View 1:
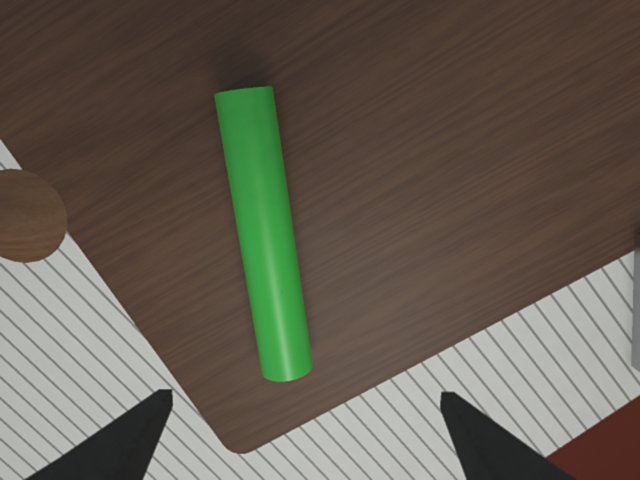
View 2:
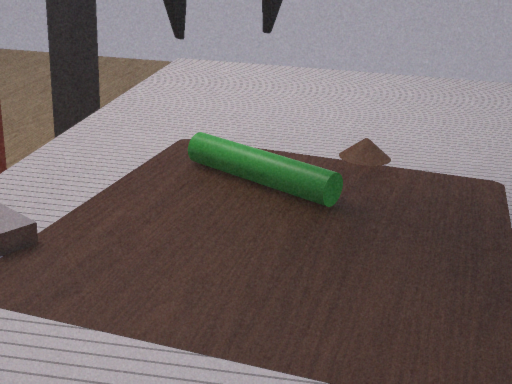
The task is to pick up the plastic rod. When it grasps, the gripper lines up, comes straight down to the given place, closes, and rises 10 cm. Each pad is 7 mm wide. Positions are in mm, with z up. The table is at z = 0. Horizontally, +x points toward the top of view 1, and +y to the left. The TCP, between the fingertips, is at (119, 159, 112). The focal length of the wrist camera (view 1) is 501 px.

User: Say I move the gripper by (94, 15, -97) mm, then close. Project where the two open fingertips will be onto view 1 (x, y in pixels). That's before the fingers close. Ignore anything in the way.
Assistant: (183, 82) and (364, 86)

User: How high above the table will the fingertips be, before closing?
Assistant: 15 mm

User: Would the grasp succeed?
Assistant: No.
